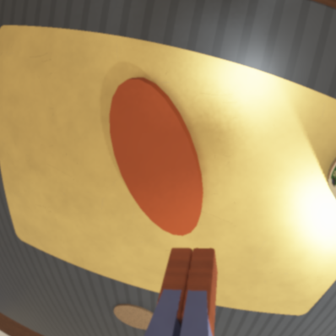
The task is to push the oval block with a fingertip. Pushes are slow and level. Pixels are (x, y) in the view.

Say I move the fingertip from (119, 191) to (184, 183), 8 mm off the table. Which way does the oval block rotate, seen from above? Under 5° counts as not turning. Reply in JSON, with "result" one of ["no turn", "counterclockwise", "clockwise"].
{"result": "counterclockwise"}
